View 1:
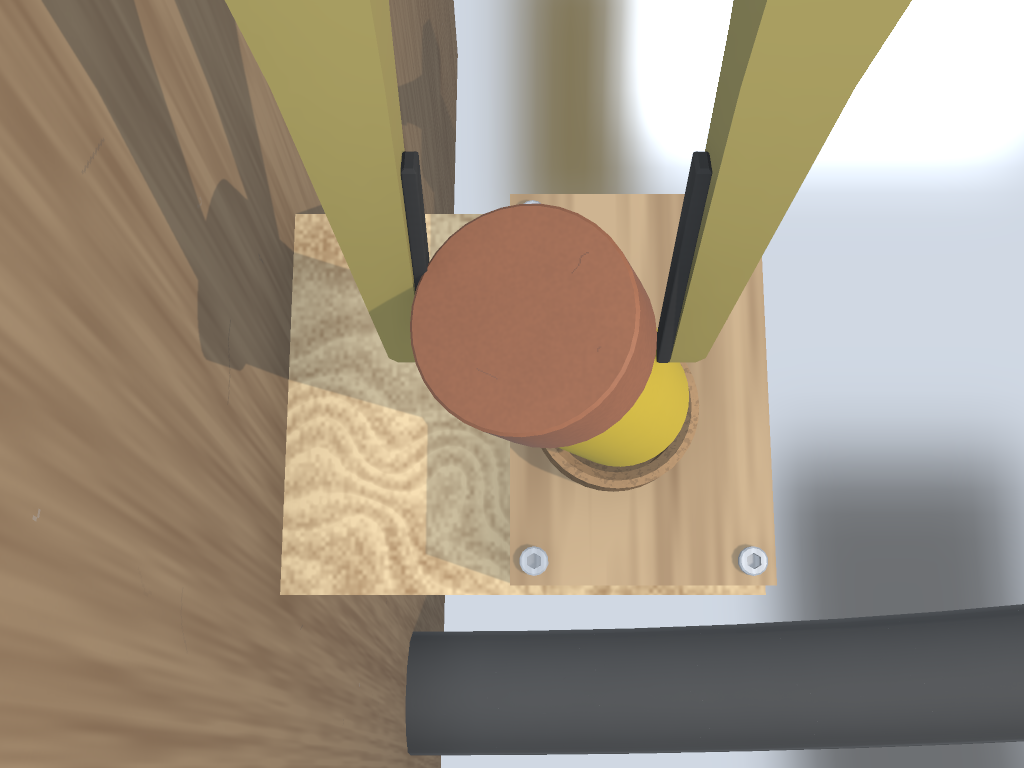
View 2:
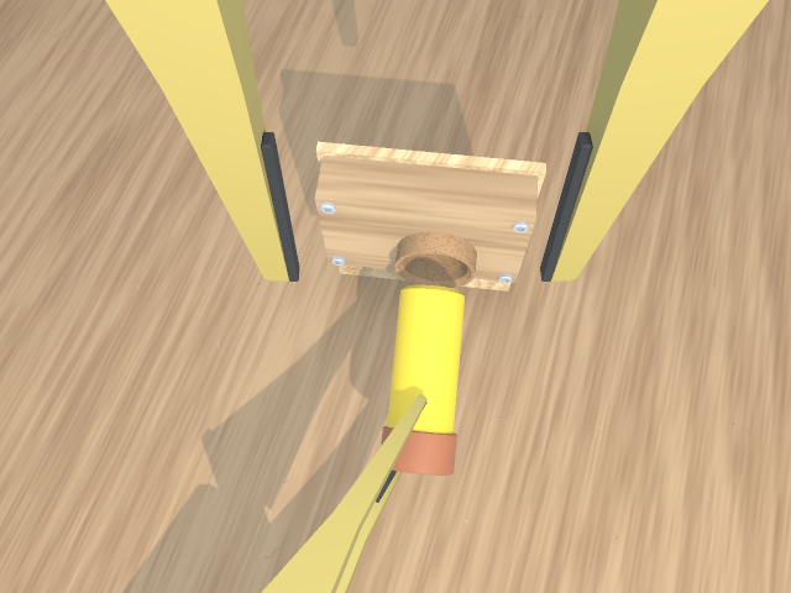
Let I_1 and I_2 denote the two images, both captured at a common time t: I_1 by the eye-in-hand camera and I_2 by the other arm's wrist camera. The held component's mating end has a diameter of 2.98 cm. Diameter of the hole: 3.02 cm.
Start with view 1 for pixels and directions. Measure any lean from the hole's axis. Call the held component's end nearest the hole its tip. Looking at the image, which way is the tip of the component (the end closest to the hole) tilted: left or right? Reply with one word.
right
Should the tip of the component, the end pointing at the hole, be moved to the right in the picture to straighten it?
No
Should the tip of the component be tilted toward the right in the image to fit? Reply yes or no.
no
